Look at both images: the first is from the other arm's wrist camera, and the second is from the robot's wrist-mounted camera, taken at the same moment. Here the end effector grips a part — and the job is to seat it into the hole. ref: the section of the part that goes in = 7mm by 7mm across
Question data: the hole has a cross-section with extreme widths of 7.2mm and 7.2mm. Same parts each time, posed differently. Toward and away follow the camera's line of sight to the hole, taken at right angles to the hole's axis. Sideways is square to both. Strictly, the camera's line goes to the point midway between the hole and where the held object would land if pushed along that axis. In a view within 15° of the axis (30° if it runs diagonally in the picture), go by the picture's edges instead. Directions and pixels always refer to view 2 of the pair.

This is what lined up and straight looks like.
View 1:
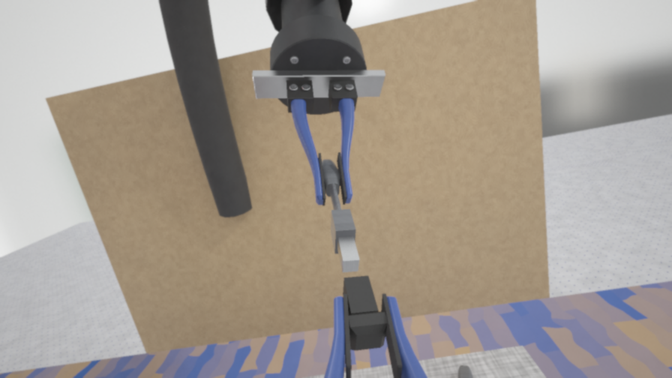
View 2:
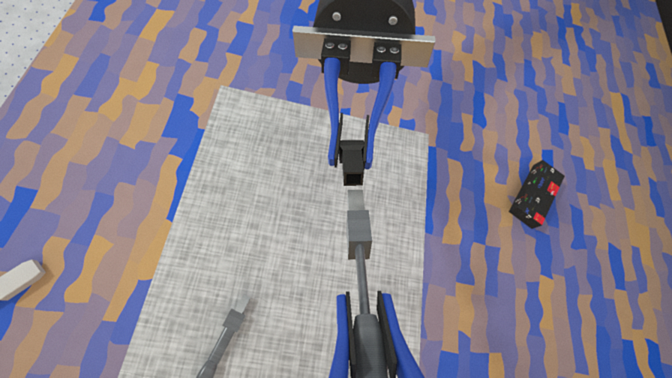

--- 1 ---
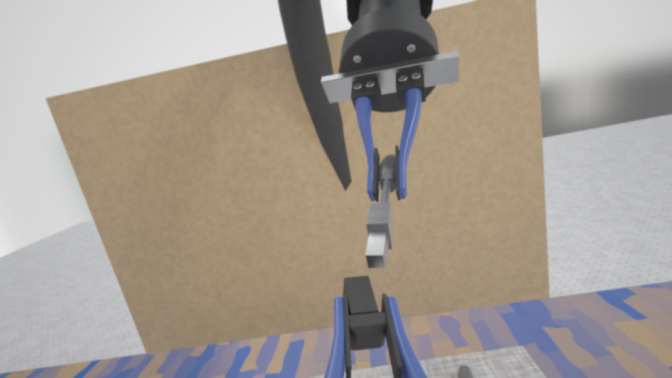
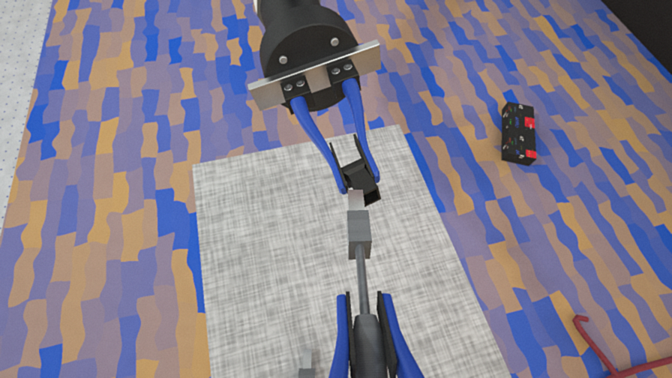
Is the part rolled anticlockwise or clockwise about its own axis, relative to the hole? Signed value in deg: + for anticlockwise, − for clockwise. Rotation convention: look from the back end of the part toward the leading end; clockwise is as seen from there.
-13.8
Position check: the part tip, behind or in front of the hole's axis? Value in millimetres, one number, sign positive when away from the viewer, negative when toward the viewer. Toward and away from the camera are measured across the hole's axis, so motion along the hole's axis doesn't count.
-10.8
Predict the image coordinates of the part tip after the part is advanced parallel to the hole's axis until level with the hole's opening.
(352, 191)
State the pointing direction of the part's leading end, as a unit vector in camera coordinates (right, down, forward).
[-0.03, -0.74, 0.67]

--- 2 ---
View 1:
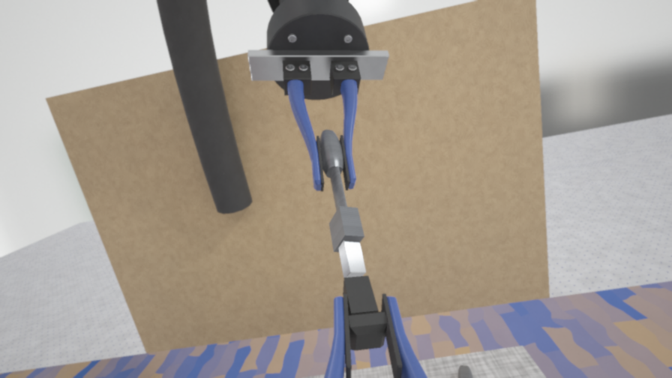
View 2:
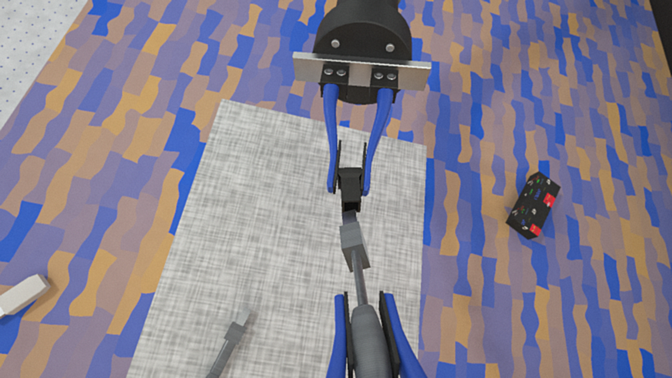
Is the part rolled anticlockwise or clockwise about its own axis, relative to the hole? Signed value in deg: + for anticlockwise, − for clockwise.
15.9
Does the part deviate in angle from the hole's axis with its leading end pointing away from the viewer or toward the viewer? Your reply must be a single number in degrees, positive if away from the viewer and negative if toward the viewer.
16.8
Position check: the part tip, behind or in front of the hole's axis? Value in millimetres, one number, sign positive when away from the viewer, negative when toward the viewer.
0.9
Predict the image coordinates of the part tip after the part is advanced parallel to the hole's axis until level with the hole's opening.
(349, 208)
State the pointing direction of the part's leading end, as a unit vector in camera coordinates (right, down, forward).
[-0.05, -0.51, 0.86]

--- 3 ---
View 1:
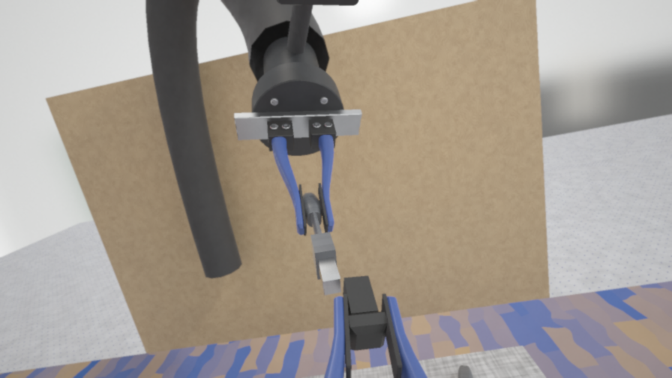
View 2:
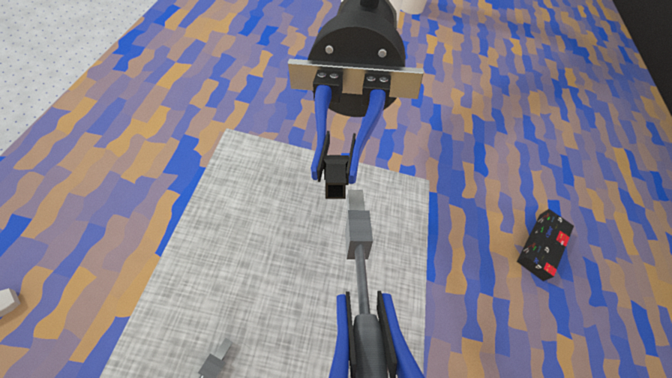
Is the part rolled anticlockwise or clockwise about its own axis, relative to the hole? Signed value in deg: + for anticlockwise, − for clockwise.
-3.8
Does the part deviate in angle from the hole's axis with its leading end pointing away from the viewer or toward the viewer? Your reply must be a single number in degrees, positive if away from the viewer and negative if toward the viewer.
-11.1
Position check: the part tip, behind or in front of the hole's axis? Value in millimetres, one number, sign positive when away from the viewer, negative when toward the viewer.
1.4
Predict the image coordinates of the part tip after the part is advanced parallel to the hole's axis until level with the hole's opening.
(354, 193)
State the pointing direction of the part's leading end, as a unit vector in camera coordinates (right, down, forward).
[-0.03, -0.74, 0.67]
